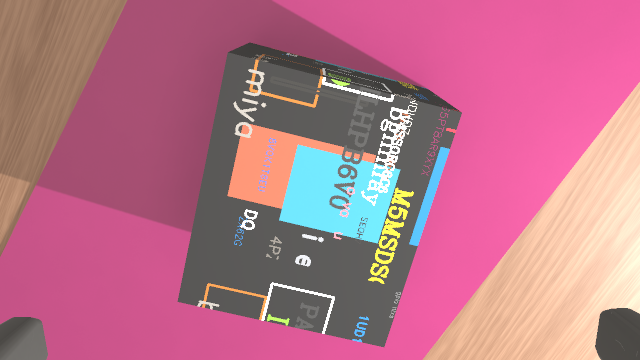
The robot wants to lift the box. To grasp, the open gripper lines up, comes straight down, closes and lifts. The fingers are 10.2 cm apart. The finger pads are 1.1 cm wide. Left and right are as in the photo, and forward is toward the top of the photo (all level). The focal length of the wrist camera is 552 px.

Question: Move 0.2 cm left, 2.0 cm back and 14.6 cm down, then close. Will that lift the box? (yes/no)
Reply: yes

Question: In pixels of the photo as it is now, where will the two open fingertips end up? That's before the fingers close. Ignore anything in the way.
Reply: (199, 192) and (427, 189)

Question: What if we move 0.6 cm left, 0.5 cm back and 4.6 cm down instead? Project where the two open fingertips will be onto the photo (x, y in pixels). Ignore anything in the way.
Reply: (106, 258) and (487, 253)

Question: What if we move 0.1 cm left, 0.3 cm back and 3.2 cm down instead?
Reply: (106, 275) and (528, 269)

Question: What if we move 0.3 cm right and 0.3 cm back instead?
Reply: (61, 352) and (609, 344)
